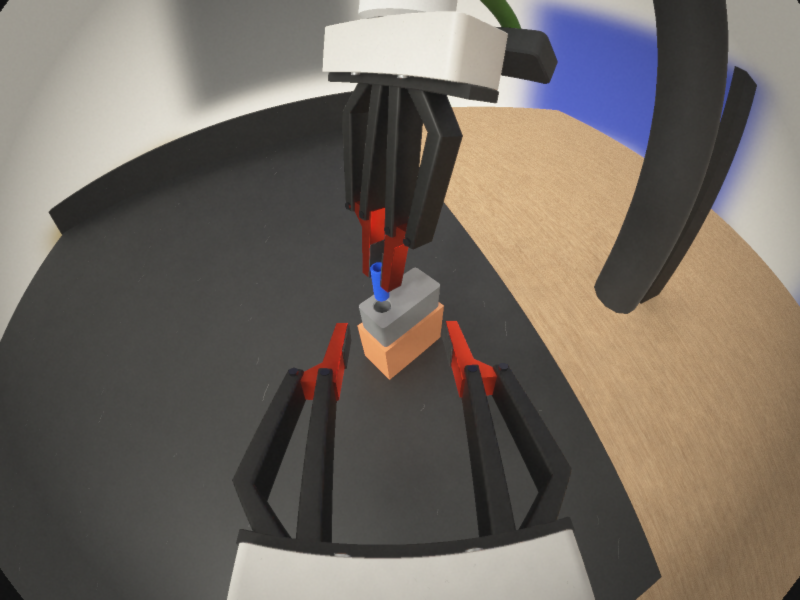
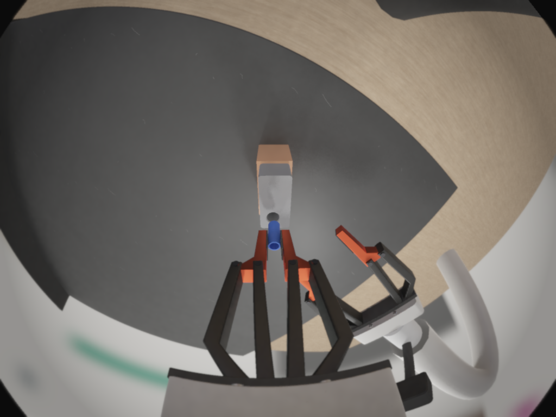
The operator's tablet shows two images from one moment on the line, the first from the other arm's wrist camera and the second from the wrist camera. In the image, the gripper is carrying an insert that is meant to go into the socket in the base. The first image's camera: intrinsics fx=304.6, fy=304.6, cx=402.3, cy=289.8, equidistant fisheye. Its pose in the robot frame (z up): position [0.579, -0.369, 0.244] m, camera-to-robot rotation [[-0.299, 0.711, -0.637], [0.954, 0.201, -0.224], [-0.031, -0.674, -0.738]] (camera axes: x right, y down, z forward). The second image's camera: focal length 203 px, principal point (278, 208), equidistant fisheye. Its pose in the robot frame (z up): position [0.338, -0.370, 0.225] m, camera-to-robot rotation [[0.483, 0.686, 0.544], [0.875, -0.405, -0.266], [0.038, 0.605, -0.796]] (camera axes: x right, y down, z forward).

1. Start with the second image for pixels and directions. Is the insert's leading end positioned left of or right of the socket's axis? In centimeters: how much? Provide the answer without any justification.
0.07 cm right
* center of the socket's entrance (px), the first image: (382, 305)
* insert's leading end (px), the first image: (382, 295)
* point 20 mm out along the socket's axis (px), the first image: (379, 286)
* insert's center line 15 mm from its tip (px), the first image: (380, 280)
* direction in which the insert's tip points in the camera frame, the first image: [0.03, 0.69, 0.73]
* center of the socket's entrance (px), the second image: (273, 217)
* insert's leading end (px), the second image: (274, 225)
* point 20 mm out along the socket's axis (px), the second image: (273, 231)
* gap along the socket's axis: 1.12 cm
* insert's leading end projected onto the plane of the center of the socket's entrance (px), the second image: (273, 217)
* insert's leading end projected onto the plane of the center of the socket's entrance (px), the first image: (383, 305)

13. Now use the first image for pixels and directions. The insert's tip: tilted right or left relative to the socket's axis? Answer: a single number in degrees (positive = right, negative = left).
0.0
